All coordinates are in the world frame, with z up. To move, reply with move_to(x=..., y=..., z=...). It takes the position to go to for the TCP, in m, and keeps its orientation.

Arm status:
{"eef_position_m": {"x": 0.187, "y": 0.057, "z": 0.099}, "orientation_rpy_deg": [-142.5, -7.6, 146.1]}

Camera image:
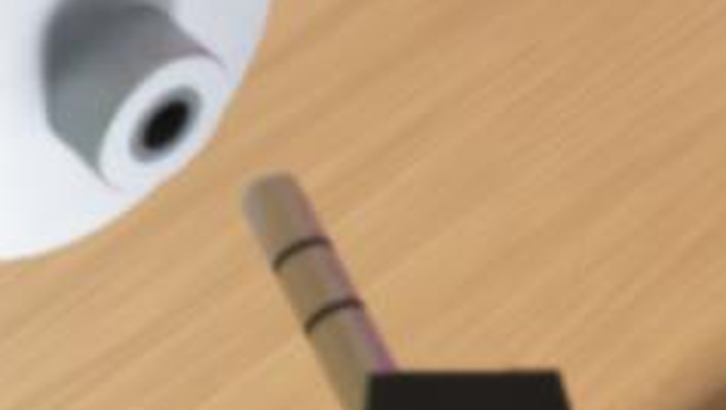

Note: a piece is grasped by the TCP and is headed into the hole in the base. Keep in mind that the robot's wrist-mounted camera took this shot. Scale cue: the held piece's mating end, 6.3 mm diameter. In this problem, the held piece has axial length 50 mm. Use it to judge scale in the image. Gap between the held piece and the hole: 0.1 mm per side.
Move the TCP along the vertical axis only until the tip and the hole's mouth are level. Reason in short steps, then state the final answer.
Now at {"x": 0.187, "y": 0.057, "z": 0.099}
Move by {"x": 0.000, "y": 0.000, "z": -0.016}
x: 0.187 + 0.000 = 0.187
y: 0.057 + 0.000 = 0.057
z: 0.099 - 0.016 = 0.083
Final answer: move_to(x=0.187, y=0.057, z=0.083)
